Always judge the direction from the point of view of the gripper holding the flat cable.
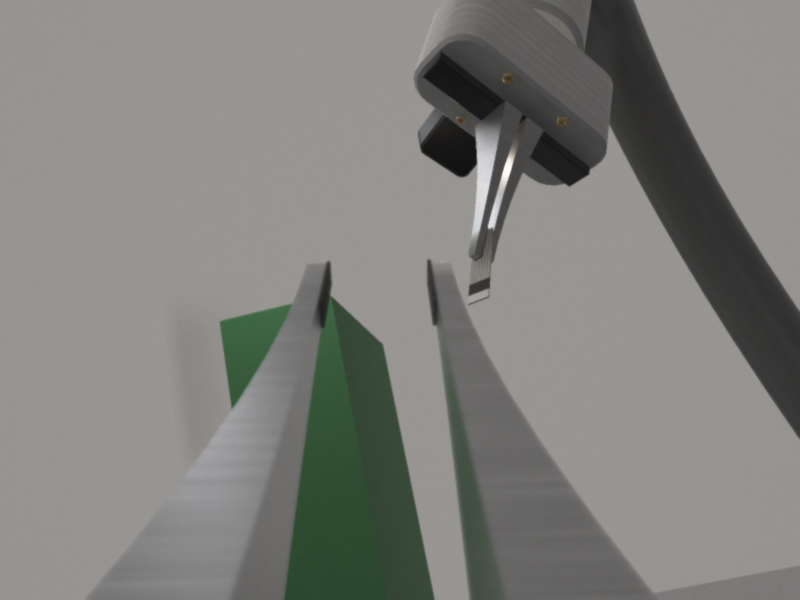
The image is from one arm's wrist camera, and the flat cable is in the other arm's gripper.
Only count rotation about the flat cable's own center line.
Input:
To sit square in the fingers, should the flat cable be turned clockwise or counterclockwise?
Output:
clockwise

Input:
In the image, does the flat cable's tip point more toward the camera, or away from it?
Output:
toward
